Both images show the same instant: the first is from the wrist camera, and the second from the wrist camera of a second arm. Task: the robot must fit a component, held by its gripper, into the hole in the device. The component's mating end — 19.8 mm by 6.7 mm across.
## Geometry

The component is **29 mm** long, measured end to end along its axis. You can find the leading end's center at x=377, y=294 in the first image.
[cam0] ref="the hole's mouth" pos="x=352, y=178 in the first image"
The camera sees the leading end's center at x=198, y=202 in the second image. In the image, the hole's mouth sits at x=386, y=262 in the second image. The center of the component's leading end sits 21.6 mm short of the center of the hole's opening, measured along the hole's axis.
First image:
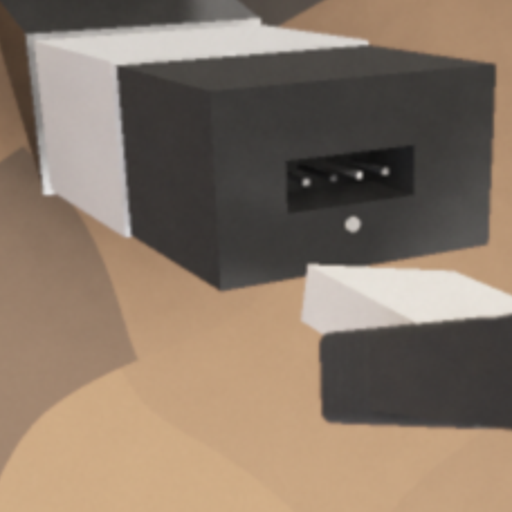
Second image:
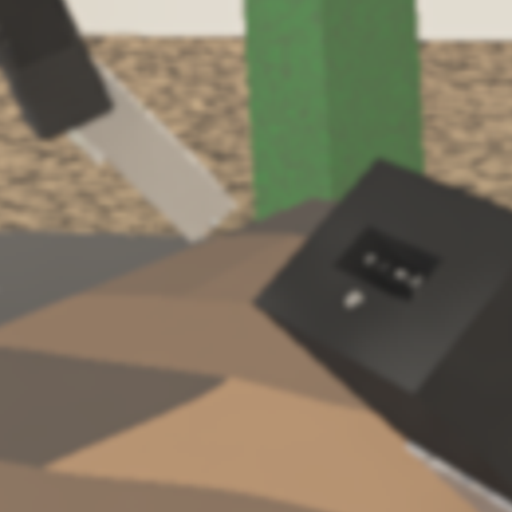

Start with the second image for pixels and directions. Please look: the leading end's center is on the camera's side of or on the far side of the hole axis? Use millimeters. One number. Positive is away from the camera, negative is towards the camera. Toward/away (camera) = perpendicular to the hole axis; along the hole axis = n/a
+7.5
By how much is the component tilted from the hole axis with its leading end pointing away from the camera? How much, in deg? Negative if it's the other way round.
-5
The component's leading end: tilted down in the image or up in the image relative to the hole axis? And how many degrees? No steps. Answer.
Down, 2°
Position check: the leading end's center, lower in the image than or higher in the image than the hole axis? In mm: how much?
Lower, 10.6 mm
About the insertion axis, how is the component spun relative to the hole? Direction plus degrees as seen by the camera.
CW 10°
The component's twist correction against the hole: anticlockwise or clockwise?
The twist correction is anticlockwise.
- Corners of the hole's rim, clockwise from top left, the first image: x=285, y=160, x=414, y=144, x=413, y=195, x=287, y=214
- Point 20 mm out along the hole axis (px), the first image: x=433, y=207
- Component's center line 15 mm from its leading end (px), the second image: x=116, y=121
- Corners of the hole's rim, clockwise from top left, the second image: x=367, y=225, x=444, y=259, x=407, y=303, x=331, y=266
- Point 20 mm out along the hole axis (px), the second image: x=289, y=167
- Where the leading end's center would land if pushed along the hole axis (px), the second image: x=306, y=302
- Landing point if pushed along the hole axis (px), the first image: x=295, y=254
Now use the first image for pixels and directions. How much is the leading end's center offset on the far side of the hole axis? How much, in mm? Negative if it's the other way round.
-3.7
